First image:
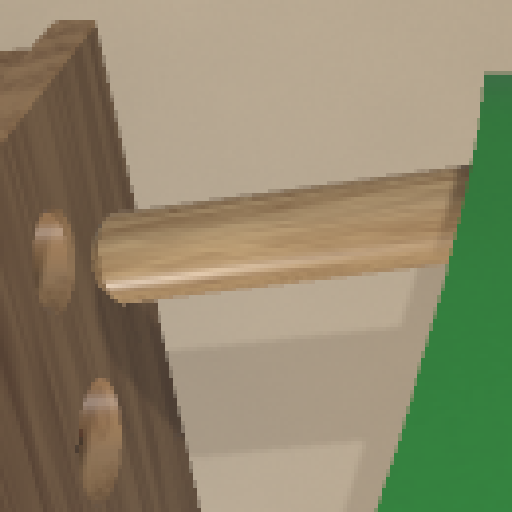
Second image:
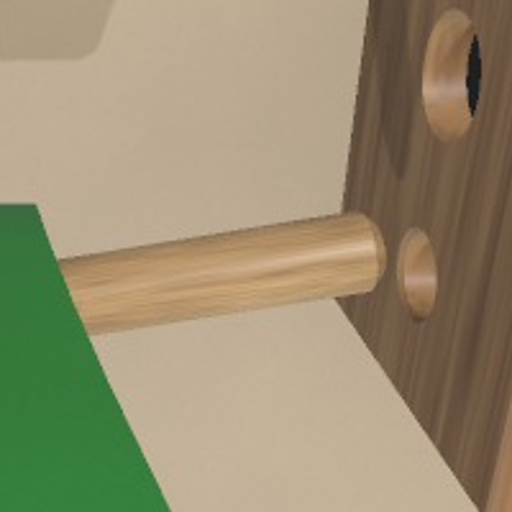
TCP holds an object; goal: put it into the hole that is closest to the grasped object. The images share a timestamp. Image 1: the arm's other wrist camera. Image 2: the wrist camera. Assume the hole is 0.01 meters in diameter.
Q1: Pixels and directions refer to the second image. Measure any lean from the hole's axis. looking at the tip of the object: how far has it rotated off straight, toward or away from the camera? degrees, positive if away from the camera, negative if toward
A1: -2°

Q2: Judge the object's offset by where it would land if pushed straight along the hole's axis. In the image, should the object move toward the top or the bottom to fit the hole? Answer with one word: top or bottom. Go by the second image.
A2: bottom

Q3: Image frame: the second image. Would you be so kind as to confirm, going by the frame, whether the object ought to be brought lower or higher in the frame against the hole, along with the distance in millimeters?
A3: Lower, 3 mm

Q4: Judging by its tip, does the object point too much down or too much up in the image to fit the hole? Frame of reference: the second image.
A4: up

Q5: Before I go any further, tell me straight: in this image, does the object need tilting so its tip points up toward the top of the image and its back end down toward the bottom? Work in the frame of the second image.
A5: No

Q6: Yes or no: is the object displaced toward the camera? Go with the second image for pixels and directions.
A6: No
